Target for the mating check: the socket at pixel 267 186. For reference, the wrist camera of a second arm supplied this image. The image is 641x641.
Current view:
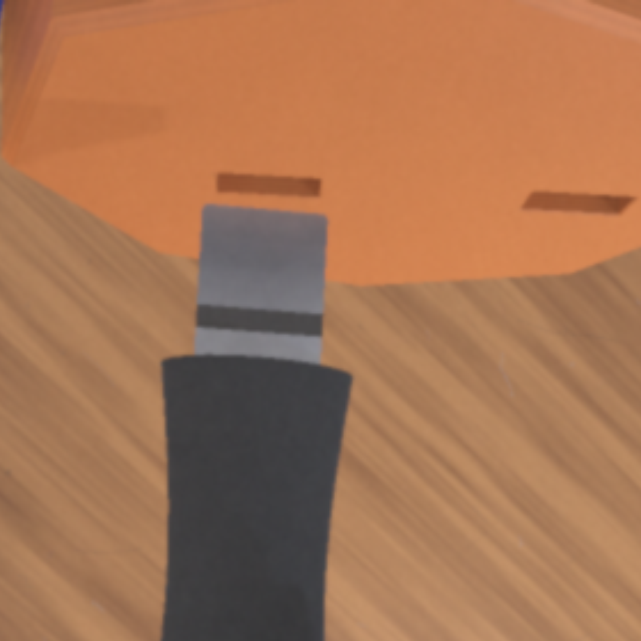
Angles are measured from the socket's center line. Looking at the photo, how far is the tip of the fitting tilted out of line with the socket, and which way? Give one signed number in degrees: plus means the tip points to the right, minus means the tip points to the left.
2°
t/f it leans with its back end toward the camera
true
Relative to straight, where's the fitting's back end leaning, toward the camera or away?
It's leaning toward the camera.
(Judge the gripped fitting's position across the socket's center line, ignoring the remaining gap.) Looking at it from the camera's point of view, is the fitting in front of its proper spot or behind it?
front
